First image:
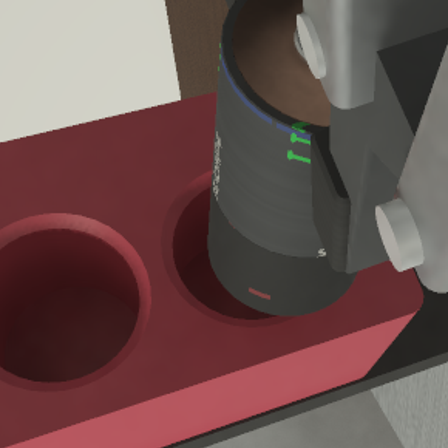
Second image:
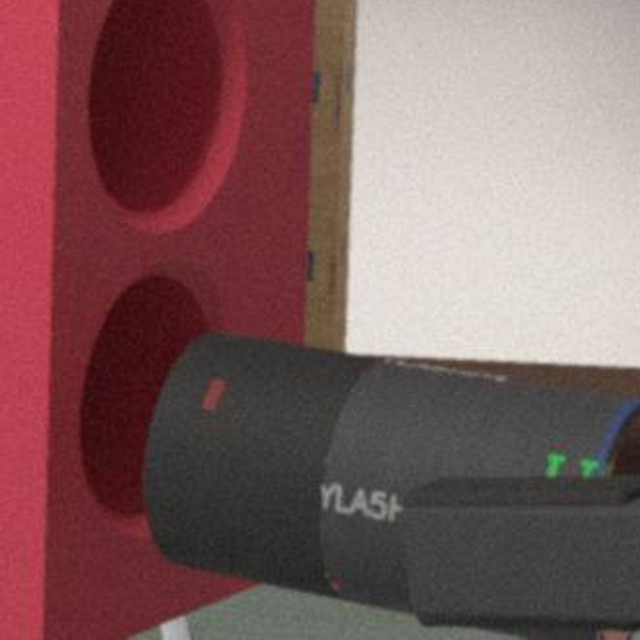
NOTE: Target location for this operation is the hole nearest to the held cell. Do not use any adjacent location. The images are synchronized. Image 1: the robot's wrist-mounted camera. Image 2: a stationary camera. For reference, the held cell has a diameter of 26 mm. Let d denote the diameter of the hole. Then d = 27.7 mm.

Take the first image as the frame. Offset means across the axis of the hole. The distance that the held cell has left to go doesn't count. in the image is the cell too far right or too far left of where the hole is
too far right

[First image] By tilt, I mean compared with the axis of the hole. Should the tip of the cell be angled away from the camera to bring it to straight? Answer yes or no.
yes

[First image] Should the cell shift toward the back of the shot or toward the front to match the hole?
Toward the back

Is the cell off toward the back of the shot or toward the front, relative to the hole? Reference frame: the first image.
Toward the front
